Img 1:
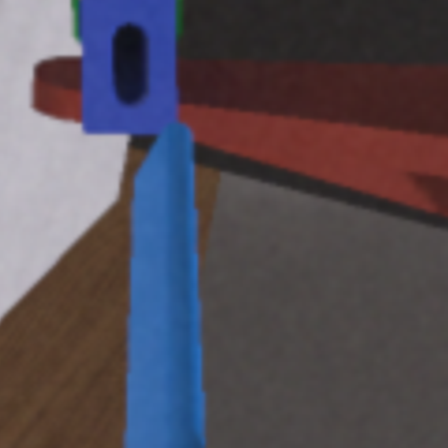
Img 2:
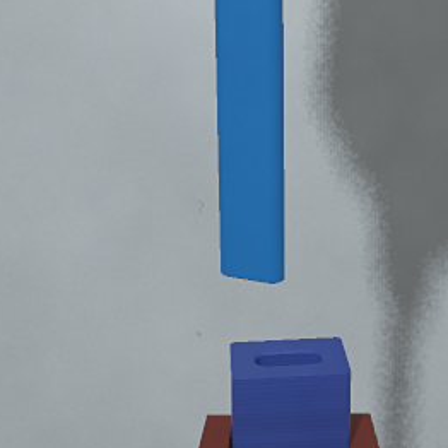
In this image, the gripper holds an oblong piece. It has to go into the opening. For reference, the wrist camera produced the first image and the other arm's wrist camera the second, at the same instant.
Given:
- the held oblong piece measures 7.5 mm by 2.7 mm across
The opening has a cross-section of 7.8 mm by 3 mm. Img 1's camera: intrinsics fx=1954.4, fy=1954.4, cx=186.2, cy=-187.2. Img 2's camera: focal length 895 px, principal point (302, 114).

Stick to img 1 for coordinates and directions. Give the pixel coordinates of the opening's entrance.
(128, 65)

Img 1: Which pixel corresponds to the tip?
(162, 159)

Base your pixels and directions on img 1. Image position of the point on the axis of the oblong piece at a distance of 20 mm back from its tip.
(163, 264)

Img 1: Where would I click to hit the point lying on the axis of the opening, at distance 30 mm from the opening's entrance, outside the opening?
(131, 203)

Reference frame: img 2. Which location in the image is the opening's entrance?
(288, 357)

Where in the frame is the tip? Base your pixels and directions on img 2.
(252, 276)

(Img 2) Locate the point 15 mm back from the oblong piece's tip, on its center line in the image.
(250, 144)

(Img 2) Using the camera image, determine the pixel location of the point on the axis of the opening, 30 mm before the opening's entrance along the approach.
(288, 107)

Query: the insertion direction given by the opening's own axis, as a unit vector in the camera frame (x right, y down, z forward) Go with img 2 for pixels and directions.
[0.00, 0.97, 0.24]

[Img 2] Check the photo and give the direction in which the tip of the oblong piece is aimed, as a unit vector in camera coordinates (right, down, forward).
[0.00, 0.98, 0.22]

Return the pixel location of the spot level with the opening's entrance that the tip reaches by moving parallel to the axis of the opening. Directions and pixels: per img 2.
(253, 371)

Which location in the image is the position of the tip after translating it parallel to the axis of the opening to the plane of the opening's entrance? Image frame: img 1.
(159, 108)

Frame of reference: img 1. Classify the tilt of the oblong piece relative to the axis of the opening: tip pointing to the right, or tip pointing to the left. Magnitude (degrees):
1.3° right

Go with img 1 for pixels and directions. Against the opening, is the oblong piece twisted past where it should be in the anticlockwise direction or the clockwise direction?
clockwise

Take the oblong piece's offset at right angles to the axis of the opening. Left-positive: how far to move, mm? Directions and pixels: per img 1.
3 mm

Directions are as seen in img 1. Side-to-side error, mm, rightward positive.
3 mm

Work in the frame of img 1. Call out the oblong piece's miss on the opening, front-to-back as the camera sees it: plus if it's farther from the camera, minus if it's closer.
+4 mm

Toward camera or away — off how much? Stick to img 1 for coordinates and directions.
4 mm away from the camera.

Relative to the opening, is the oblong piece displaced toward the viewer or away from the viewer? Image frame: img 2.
Toward the viewer
